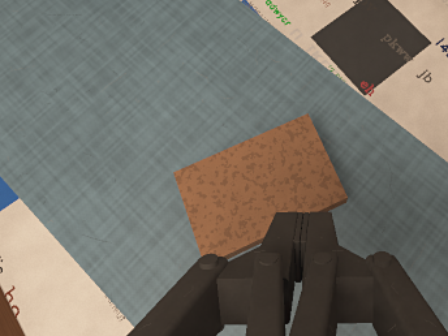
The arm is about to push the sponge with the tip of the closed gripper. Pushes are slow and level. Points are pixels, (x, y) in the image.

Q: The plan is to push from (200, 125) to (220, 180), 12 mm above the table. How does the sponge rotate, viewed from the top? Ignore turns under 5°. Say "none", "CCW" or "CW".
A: CCW
